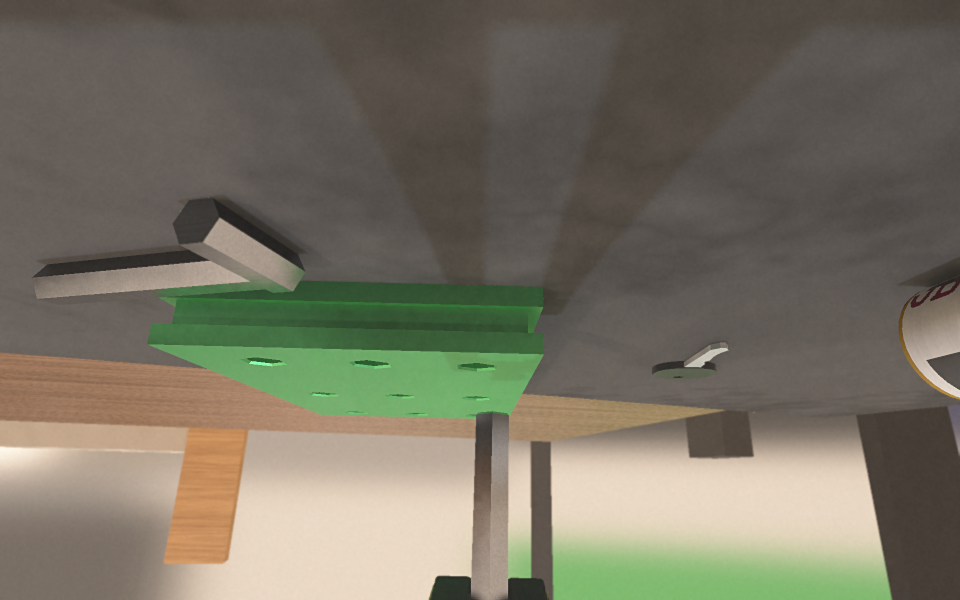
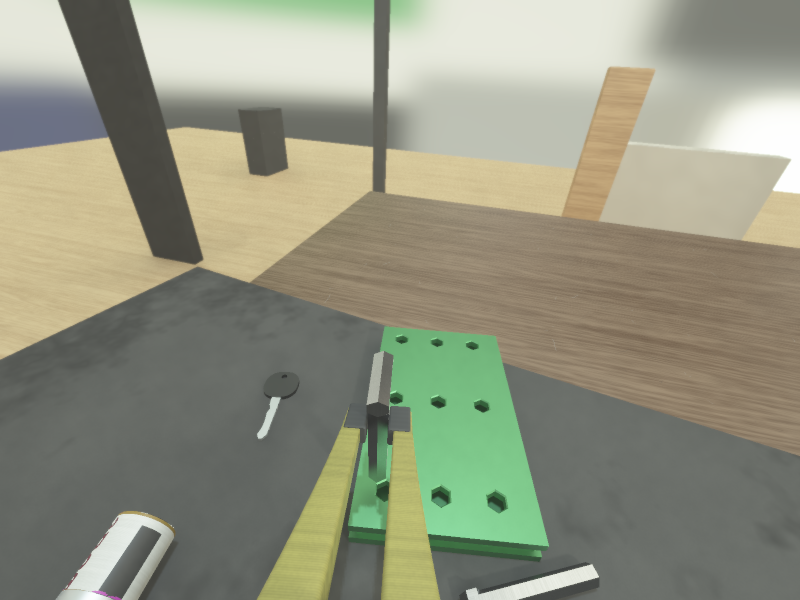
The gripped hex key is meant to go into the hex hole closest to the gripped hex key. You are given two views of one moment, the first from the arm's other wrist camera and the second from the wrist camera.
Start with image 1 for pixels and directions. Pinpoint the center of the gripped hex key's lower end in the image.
x=492, y=414
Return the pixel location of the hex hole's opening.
x=477, y=367
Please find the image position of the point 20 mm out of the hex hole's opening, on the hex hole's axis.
x=475, y=446
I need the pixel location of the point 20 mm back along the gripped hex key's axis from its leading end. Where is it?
x=491, y=496
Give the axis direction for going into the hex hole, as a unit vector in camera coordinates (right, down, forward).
[0.02, -0.95, 0.32]
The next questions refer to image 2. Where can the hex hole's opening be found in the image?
x=385, y=489
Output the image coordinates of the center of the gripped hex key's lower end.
x=377, y=473
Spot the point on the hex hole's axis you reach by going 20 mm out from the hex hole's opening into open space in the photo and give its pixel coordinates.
x=386, y=467
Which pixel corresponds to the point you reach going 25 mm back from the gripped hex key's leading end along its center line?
x=378, y=445
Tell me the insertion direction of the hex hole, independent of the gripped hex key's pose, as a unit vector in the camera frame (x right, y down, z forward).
[-0.05, 0.84, 0.54]
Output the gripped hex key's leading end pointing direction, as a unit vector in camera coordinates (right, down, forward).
[-0.05, 0.80, 0.60]
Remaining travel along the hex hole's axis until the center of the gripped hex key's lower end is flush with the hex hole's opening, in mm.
12 mm
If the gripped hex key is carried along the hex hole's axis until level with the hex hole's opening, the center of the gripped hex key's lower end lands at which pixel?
x=377, y=486
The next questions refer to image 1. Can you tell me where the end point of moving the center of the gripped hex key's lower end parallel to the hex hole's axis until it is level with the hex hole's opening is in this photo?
x=493, y=368
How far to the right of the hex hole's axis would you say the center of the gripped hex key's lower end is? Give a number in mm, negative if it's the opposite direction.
4
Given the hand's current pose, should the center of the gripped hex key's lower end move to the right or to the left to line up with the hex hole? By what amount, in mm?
left, 4 mm
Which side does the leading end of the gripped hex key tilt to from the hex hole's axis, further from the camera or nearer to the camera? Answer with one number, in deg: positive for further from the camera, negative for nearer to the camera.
4
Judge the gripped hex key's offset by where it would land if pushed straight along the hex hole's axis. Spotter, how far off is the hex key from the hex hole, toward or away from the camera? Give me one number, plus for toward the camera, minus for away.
-1 mm
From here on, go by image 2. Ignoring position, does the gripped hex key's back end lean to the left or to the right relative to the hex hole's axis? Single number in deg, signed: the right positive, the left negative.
0
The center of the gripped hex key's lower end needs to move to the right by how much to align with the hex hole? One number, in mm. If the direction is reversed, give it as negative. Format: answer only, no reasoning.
4
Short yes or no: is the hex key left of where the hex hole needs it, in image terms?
Yes
